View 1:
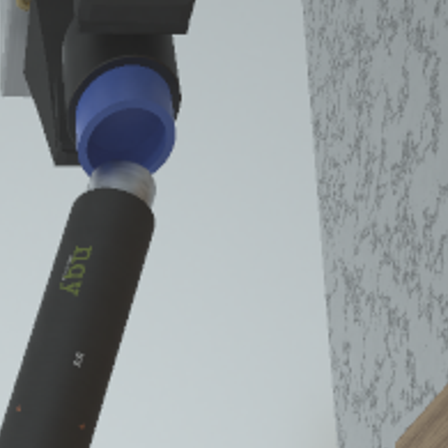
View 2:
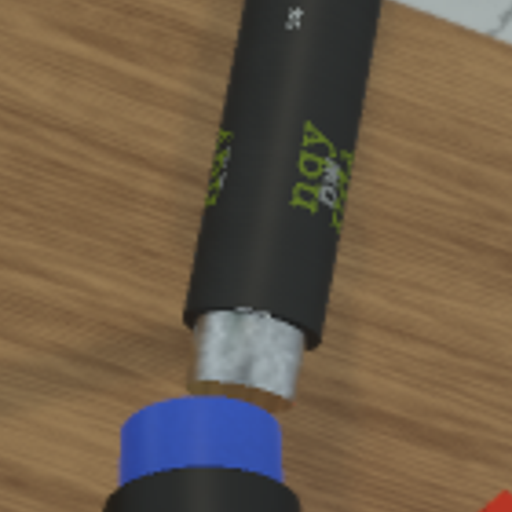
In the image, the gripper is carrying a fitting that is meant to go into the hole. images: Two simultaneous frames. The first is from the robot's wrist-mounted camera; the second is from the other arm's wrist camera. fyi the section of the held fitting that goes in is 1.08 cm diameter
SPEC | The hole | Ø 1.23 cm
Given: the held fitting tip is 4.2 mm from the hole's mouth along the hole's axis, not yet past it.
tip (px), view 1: [123, 184]
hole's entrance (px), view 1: [126, 144]
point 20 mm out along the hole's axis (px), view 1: [135, 239]
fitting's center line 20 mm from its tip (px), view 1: [89, 292]
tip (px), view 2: [238, 397]
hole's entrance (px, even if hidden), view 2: [200, 436]
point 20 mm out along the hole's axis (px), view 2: [196, 259]
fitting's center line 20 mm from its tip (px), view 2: [275, 199]
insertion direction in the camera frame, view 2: [0.00, 0.91, -0.42]
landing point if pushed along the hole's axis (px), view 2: [240, 436]
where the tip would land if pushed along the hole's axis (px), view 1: [121, 166]
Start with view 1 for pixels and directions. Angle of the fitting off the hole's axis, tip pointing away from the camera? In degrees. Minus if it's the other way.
-6
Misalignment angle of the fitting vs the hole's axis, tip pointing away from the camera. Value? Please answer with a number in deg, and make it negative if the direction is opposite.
-6
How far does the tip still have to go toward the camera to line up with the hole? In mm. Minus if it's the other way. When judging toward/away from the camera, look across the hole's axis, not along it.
4
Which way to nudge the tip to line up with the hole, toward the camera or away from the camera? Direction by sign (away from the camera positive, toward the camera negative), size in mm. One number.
-4
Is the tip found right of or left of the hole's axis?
left
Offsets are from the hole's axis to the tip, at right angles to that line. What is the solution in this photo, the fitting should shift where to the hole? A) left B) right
B
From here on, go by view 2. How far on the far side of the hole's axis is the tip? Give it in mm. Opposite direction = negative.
0
